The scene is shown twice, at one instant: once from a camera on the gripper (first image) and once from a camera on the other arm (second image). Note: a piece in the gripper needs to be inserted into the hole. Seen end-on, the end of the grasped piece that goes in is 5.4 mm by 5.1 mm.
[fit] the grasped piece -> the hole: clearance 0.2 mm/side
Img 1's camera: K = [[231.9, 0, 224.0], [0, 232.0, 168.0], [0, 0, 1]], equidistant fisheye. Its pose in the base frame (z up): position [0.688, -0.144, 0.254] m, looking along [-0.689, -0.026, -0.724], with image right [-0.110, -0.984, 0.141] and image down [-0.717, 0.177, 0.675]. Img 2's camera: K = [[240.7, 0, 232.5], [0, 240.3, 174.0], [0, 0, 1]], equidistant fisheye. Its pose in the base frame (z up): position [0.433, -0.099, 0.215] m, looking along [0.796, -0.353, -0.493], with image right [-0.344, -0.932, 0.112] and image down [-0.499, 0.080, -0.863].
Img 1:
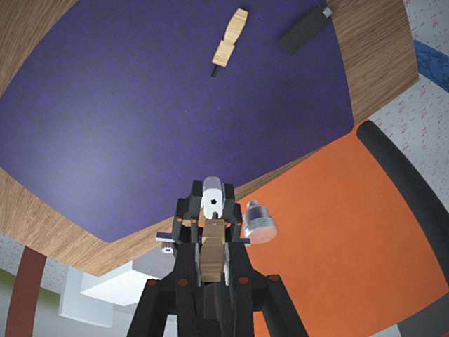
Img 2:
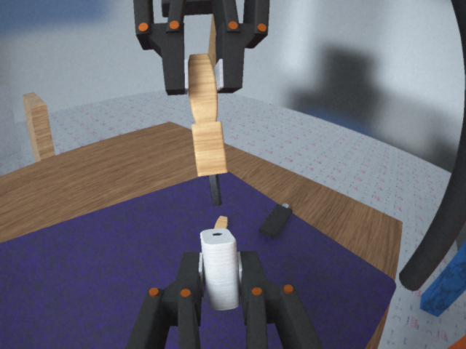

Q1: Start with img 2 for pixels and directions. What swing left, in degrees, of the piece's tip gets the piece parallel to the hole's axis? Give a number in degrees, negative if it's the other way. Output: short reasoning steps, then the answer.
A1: Tip at (217, 205)
50 mm back along its center line: (204, 110)
If it were straight, that would be at (210, 110)
The difference has a component of 5.6 px left
At about 1.9 px/mm, that's 5.6 / 1.9 = 2.9 mm
Its tail end leans asin(2.9 / 50) = 3° that way, so its tip points right
Answer: 3
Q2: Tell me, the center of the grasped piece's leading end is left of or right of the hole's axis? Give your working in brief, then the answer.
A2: Tip at (217, 205), hole at (217, 234)
Gap along the axis ≈ 17.2 mm
Pushed straight in, it lands at (219, 236)
Its miss has a component of 2.1 px right
Scale that way ≈ 1.84 px/mm
Offset = 2.1 / 1.84 = 1.1 mm
Answer: Right
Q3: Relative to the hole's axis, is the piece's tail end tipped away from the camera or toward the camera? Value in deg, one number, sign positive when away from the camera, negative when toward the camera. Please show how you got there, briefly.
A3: If it were straight, the piece would be seen about 81° from end-on
It's seen about 80° from end-on
Its tail end leans 81 - 80 = 1° toward the camera, so its tip points away from the camera
Answer: -1
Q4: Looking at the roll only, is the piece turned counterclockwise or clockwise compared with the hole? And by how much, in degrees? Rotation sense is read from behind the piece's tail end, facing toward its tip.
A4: Can't tell exactly from this view: probably between 18° clockwise and 25° counterclockwise. I'd look again from closer, or from another side.
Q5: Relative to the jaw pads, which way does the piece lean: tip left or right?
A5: Right
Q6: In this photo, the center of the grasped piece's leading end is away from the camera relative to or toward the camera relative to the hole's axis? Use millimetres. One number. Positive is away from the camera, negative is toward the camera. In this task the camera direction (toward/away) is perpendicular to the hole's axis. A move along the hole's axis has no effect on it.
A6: -4.0
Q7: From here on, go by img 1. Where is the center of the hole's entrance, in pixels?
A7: (213, 201)
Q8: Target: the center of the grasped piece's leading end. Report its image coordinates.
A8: (215, 213)
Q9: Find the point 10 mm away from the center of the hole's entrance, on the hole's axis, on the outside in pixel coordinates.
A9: (214, 206)
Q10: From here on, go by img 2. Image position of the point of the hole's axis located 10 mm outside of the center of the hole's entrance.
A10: (215, 216)
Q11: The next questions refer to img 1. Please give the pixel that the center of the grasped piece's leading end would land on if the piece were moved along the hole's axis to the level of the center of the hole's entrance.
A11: (214, 206)
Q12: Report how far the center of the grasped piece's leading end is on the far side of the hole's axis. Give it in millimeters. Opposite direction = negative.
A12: 4.1
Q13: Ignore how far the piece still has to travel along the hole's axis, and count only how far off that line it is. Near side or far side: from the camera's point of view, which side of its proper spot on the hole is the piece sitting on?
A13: Far side
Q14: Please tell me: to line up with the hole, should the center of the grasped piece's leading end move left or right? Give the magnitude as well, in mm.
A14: Left, 0.5 mm
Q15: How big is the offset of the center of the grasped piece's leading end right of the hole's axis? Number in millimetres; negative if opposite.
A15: 0.5
